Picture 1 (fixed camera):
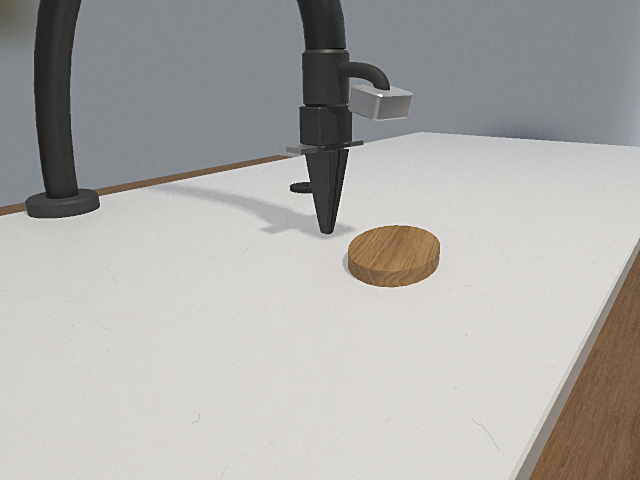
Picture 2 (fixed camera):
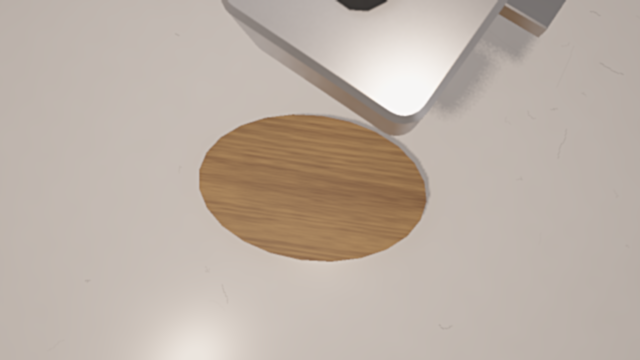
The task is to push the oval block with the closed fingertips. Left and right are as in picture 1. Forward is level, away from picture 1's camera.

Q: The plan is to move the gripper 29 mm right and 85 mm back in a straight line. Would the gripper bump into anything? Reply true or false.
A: true
